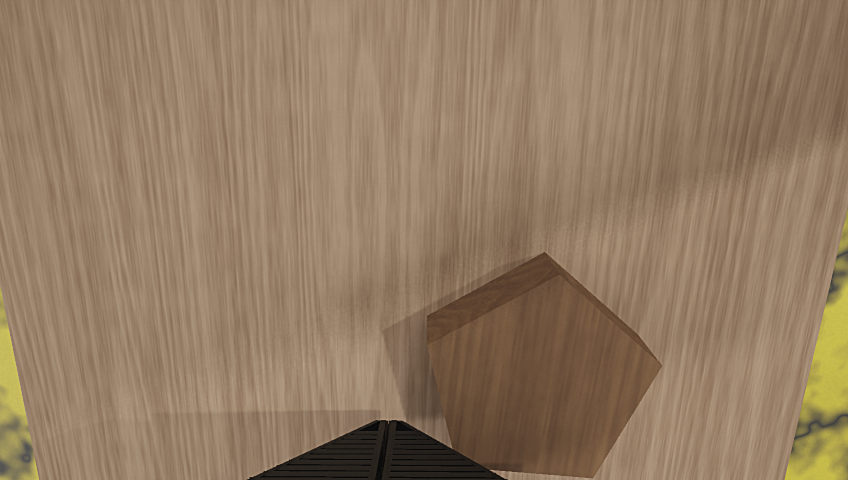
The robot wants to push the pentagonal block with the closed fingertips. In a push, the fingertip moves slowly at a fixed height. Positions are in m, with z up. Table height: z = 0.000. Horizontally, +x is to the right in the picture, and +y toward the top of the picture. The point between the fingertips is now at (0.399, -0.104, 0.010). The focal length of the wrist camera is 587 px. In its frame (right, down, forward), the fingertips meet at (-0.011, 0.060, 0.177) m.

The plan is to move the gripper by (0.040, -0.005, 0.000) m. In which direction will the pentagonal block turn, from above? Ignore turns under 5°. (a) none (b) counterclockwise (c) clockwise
b
